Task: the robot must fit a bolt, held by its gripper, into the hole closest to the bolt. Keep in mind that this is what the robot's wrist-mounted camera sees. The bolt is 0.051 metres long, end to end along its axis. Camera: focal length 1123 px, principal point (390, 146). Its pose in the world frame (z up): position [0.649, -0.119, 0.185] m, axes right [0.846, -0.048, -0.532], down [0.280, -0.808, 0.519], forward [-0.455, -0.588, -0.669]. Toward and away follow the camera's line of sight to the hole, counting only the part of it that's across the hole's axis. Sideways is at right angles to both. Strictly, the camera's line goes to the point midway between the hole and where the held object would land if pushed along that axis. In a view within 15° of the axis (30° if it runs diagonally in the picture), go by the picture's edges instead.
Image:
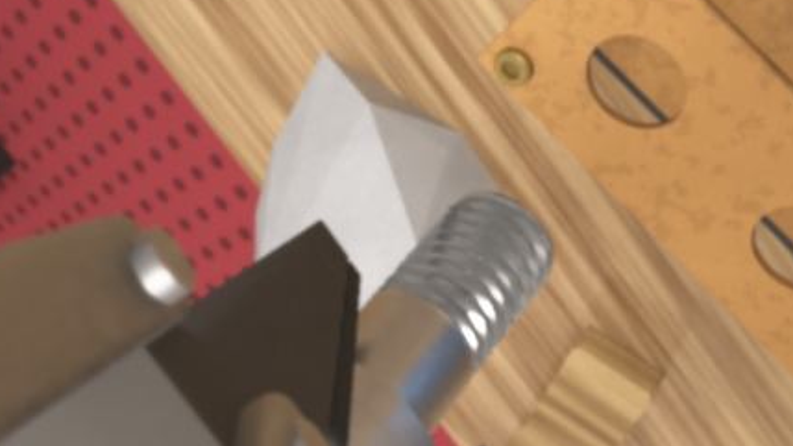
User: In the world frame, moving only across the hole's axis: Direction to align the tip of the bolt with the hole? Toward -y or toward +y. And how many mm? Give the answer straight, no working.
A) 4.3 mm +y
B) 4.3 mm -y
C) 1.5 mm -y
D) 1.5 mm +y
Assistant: D
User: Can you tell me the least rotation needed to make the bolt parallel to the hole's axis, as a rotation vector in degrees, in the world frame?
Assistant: [0, 0, 0]
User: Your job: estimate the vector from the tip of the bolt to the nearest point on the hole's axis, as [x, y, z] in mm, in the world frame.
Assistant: [1.8, 1.5, 0.0]
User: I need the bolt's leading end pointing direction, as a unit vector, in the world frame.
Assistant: [0.00, 0.00, -1.00]
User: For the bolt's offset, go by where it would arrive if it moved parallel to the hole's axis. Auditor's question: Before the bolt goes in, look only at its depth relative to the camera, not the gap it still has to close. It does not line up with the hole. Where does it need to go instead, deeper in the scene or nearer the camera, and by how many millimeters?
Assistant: Nearer the camera, 2.2 mm
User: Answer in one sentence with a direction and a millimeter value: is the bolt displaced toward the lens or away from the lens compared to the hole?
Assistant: It is displaced 2.2 mm away from the lens.
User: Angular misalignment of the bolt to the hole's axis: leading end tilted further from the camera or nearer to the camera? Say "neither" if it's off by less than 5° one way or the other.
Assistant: neither
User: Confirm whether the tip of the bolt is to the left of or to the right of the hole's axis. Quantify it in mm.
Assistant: left, 0.9 mm
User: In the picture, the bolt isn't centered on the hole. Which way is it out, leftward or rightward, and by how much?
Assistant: Leftward, 0.9 mm
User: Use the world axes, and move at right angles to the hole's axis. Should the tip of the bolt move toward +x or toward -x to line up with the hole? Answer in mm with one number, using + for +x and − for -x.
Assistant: 1.8
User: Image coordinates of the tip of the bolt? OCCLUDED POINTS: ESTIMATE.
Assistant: (502, 237)
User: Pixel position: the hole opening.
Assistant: (635, 82)
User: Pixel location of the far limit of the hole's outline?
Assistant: (609, 115)
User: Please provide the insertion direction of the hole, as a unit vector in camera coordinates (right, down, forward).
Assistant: [0.53, -0.52, 0.67]
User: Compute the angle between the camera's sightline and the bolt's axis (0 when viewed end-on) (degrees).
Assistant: 48°
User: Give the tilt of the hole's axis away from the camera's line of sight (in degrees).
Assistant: 37°
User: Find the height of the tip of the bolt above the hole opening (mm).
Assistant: 40.9 mm
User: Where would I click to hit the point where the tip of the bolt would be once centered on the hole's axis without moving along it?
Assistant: (514, 233)
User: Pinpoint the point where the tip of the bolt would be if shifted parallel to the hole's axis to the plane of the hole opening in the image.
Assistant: (623, 87)
